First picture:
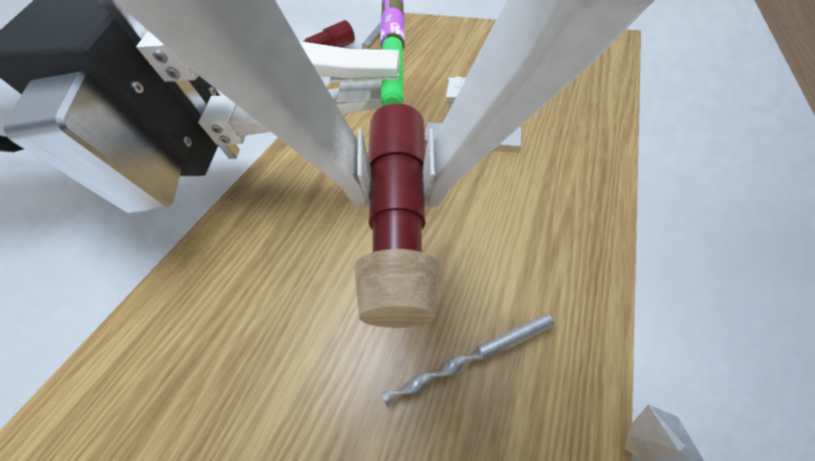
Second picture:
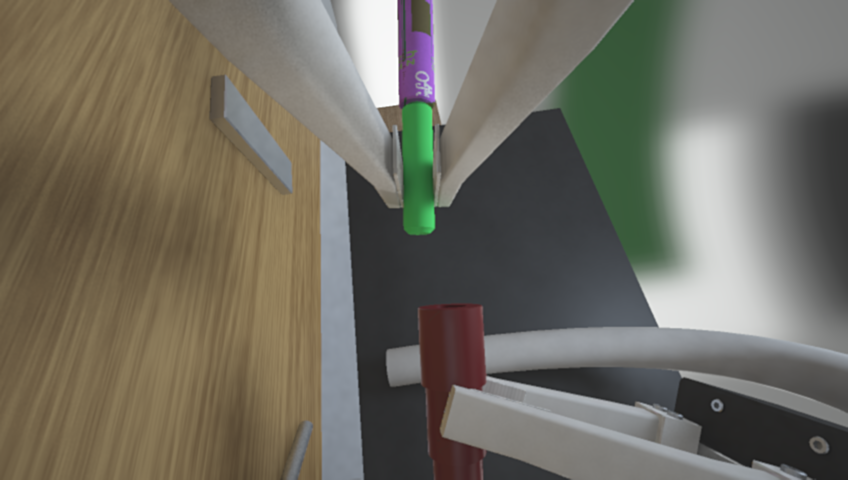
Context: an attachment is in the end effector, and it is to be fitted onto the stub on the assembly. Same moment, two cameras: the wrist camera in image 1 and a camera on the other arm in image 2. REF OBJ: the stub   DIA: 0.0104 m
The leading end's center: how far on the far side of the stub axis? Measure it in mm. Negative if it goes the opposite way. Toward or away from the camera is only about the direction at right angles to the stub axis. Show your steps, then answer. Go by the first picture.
The first picture: leading end at [397, 125], stub at [392, 103]
The second picture: leading end at [449, 306], stub at [419, 233]
Let g be the gap along the axis, d the offset away from the first picture's camera, and s the offset to the right in the first picture
s ≈ 2.0 mm
In the first picture it looks 8.1 mm out along the axis: 0.64 g + 0.76 d - 0.01 s = 8.1
In the second picture it looks 24.9 mm out along the axis: 0.99 g - 0.01 d + 0.12 s = 24.9
Solving: g = 24.8 mm, d = -10.2 mm
=> -10.2
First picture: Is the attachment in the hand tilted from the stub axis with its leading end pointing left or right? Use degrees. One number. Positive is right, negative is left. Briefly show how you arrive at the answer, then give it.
Leading end at [397, 125]
50 mm back along its center line: [397, 233]
If it were straight, that would be at [398, 234]
The difference has a component of 0.9 px left
At about 3.06 px/mm, that's 0.9 / 3.06 = 0.3 mm
Its back end leans asin(0.3 / 50) = 0° that way
=> 0
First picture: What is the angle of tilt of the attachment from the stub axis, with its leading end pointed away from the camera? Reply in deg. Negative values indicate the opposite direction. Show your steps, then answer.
If it were straight, the attachment would be seen about 43° from end-on
It's seen about 42° from end-on
Its back end leans 43 - 42 = 1° towards the camera, so its leading end points away from the camera
=> 1
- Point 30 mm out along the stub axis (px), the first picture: [392, 152]
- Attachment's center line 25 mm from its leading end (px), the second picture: [453, 382]
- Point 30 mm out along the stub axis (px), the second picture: [421, 324]
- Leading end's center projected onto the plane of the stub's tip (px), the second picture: [447, 234]
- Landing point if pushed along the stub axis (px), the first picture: [396, 84]
